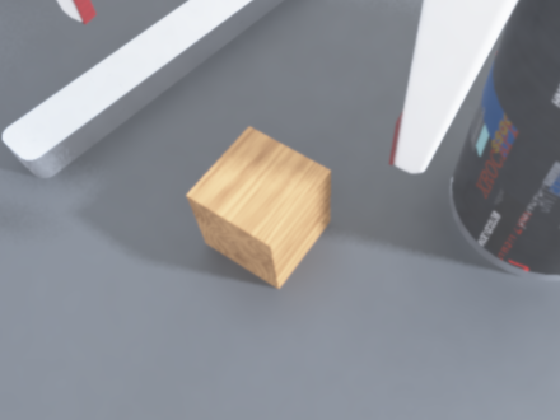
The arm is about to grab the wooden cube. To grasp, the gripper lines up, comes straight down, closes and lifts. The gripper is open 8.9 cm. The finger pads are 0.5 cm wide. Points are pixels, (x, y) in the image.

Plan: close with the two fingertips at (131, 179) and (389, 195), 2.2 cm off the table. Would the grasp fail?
No
